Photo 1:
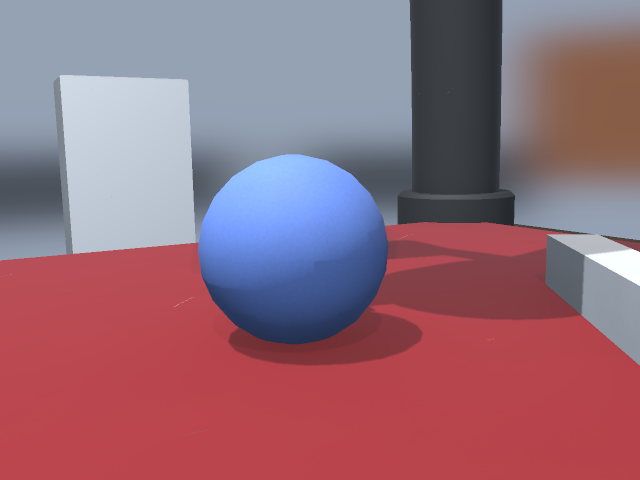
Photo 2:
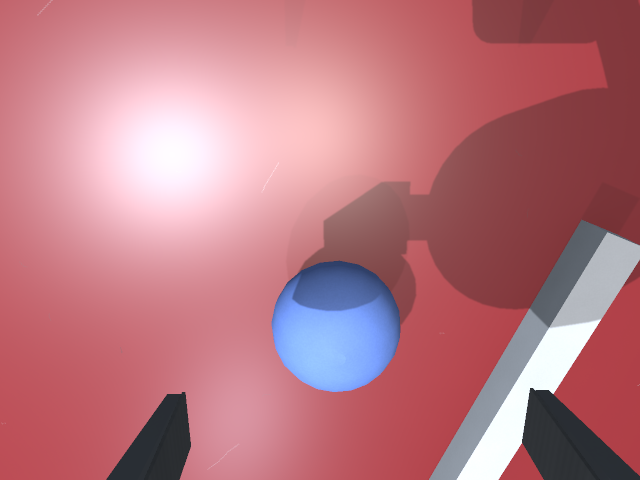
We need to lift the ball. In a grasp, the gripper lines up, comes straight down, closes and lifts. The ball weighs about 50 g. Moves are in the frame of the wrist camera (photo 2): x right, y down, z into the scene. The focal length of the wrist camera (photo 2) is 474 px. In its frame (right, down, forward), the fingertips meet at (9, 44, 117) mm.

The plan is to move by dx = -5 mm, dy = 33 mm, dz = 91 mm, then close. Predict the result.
The fingers miss it, and close on air.

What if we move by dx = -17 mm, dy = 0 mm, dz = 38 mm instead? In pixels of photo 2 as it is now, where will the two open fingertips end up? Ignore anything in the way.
(169, 375) and (423, 372)

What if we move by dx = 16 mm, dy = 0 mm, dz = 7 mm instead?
(255, 408) and (573, 405)

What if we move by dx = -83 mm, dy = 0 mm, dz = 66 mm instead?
(20, 355) and (236, 353)

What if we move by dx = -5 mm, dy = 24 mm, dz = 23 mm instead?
(194, 472) and (475, 468)

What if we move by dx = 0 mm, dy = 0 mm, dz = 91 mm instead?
(246, 340) and (435, 338)
